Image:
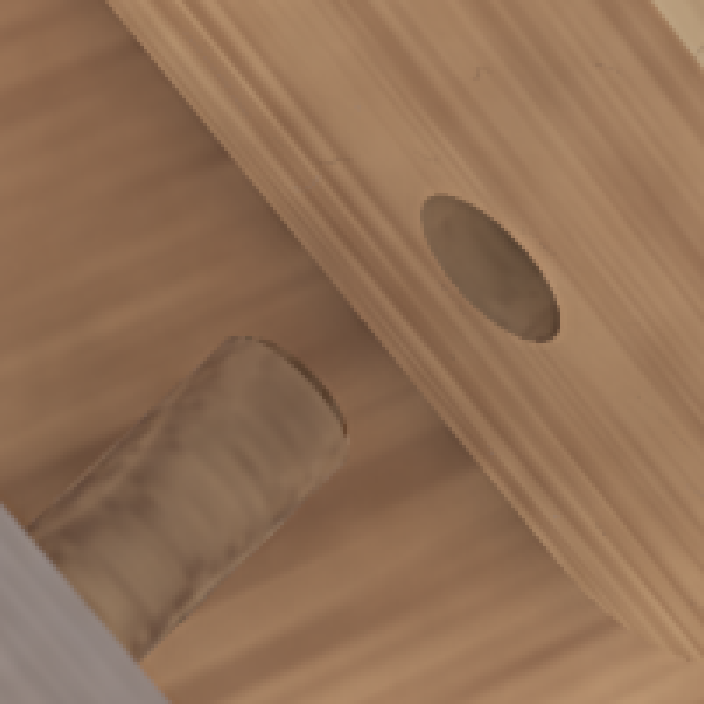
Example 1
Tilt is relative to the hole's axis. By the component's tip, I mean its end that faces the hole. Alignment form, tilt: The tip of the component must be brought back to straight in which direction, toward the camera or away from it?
The tip must be brought back 4° toward the camera.

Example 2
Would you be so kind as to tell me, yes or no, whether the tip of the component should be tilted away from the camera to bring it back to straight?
No

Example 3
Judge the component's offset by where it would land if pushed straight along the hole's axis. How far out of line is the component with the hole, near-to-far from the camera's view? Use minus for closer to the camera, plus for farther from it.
+8 mm

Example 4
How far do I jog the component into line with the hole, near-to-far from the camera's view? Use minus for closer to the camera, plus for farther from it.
-8 mm

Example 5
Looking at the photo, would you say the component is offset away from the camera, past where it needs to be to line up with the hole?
Yes
